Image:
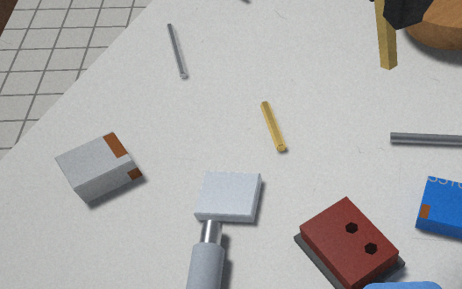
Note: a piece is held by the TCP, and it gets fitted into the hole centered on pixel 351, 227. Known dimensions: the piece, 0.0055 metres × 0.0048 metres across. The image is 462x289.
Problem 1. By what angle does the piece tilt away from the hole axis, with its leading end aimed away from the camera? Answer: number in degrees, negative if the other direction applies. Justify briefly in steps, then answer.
If it were straight, the piece would be seen about 53° from end-on
It's seen about 42° from end-on
Its top leans 53 - 42 = 11° toward the camera, so its leading end points away from the camera
So: 11

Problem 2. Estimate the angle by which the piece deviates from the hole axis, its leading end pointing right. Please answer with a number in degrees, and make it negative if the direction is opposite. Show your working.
Leading end at (388, 63)
10 mm back along its center line: (386, 35)
If it were straight, that would be at (391, 30)
The difference has a component of 4.7 px left
At about 3.77 px/mm, that's 4.7 / 3.77 = 1.2 mm
Its top leans asin(1.2 / 10) = 7° that way, so its leading end points right
So: 7

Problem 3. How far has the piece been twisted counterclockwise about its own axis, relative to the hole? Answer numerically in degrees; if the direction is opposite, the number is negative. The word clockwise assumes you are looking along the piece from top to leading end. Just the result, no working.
-7

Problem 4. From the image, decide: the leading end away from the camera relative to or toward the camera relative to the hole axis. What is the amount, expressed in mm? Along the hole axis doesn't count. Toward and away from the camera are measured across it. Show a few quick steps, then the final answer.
Leading end at (388, 63), hole at (351, 227)
Gap along the axis ≈ 77.5 mm
Pushed straight in, it lands at (375, 215)
Its miss has a component of 13.5 px away from the camera
Scale that way ≈ 1.9 px/mm
Offset = 13.5 / 1.9 = 7.1 mm
So: away, 7.1 mm
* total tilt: 13°
